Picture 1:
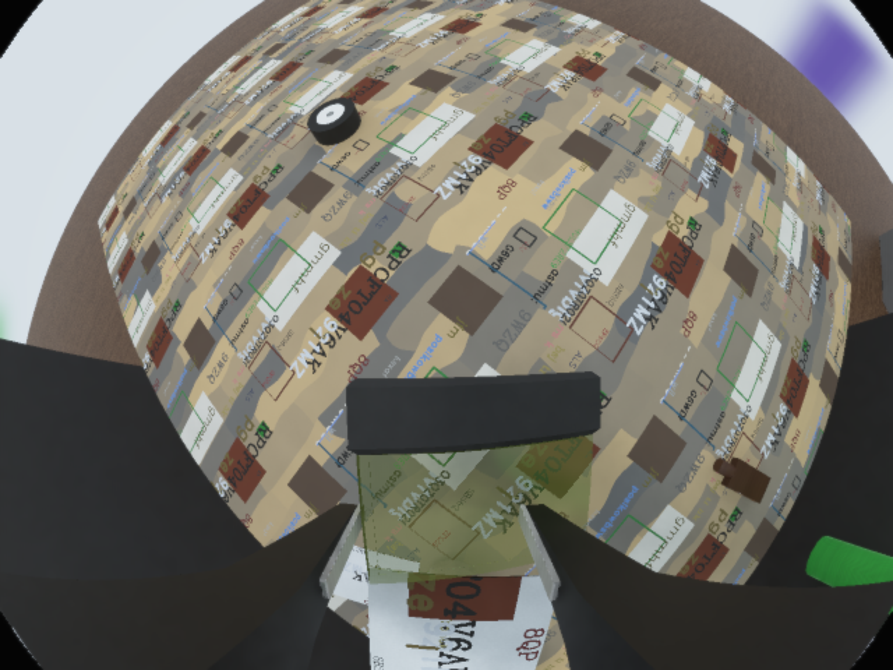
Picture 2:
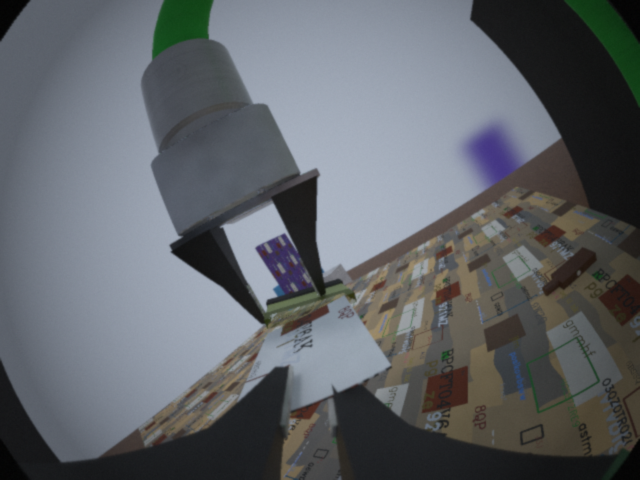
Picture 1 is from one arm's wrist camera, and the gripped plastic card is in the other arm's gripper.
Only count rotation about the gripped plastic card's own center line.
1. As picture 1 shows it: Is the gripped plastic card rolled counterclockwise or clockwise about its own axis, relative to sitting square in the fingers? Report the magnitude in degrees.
27° clockwise
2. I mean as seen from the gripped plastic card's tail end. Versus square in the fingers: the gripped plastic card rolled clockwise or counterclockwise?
Counterclockwise
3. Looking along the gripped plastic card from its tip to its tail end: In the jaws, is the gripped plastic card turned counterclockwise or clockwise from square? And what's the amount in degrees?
27° clockwise
